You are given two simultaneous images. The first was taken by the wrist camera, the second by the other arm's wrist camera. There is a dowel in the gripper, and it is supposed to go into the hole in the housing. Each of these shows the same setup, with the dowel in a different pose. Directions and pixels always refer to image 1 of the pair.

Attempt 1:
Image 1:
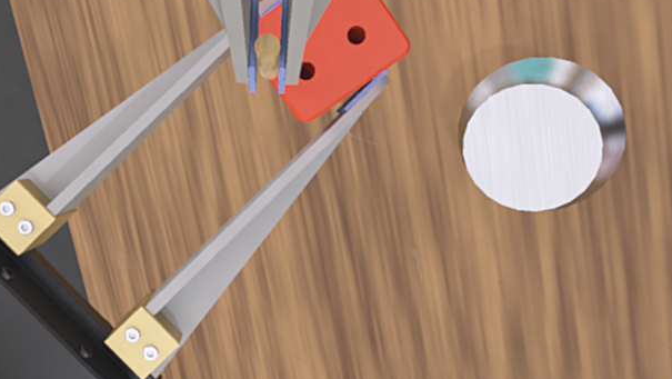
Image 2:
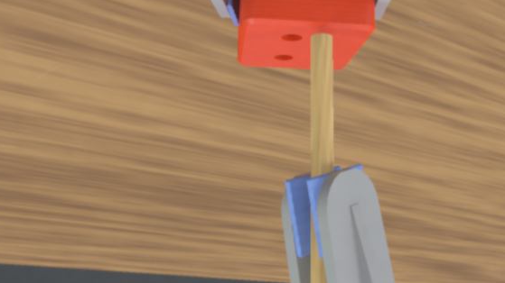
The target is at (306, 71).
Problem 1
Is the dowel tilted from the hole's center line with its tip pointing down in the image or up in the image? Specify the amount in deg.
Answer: 1° down

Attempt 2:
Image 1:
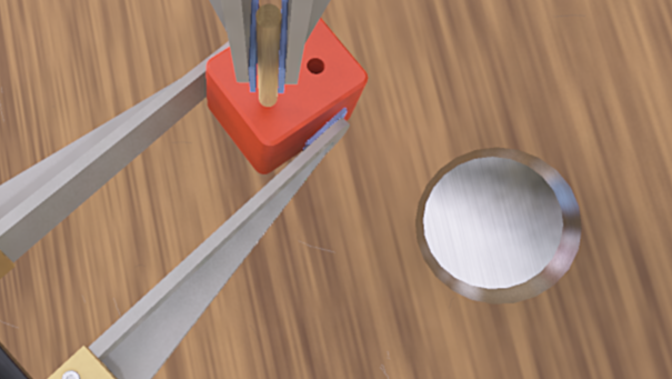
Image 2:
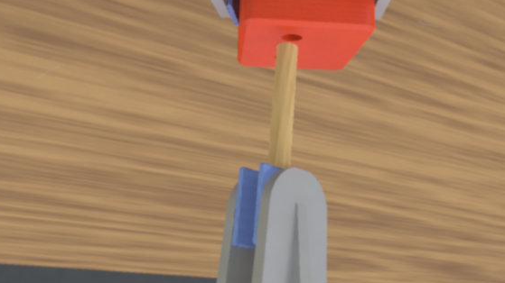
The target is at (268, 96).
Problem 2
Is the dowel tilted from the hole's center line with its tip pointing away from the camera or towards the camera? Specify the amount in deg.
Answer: 9° away
